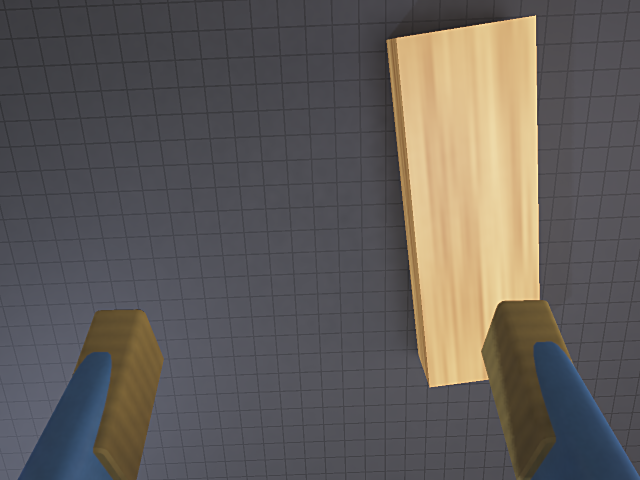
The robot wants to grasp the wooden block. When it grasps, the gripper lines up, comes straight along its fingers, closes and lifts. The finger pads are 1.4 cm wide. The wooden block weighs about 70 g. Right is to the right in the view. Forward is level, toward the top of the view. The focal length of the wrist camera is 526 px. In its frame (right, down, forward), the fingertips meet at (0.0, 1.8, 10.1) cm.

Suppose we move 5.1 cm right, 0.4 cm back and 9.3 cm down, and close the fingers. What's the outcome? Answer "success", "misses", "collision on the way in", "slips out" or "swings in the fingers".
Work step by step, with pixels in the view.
Open fingertips: (371, 214) and (548, 210)
Their height above the table: 0.7 cm
Way in: clear.
The fingers overlap it by 2.1 cm from their tips.
Width at the pads: 4.3 cm
Once gripped, the pads press on it head-on.
Weight: about 70 g
Center of mass: (466, 214)
The pads can hold that.
Answer: success

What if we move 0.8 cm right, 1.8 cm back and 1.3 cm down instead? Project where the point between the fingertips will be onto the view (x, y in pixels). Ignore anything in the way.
(354, 374)

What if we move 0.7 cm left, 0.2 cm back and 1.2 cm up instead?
(281, 377)

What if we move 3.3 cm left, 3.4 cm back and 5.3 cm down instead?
(213, 343)

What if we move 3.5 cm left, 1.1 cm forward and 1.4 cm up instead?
(100, 313)
